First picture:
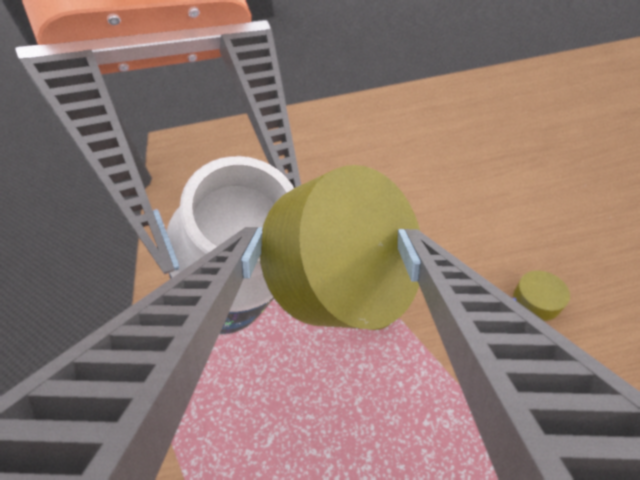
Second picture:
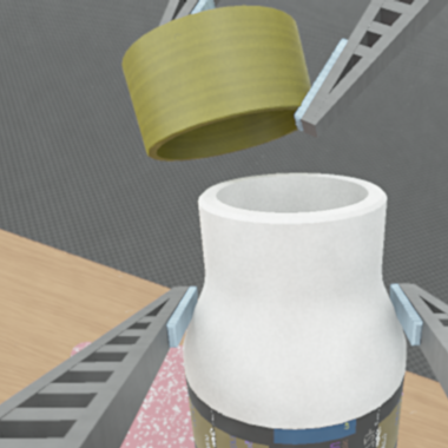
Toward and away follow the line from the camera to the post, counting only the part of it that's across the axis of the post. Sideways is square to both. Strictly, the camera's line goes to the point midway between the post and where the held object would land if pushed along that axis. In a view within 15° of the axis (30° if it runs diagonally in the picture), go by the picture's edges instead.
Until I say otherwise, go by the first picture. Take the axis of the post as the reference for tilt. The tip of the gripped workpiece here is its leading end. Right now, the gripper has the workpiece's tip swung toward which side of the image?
Left
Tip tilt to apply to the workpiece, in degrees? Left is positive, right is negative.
-21.6°
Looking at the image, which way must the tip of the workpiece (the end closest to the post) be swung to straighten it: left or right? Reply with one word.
right
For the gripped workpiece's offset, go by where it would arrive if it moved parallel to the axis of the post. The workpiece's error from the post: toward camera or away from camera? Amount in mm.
Toward camera, 6.0 mm.
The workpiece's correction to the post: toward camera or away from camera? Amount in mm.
Away from camera, 6.0 mm.
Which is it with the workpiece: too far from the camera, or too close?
Too close to the camera, 6.0 mm.
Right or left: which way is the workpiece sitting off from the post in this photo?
right
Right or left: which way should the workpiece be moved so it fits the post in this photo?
left
